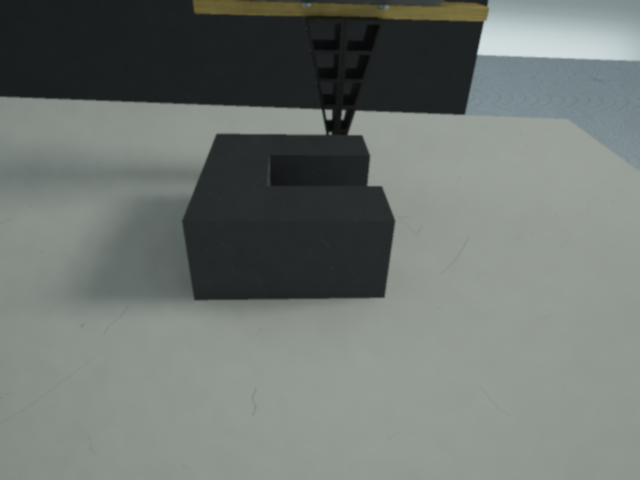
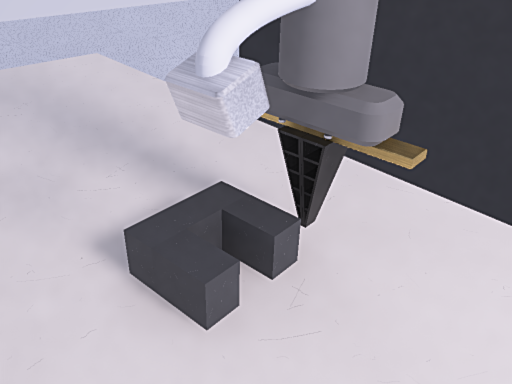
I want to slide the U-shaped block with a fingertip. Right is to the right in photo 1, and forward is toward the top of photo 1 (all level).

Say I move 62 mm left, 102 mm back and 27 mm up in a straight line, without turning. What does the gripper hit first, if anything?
The U-shaped block
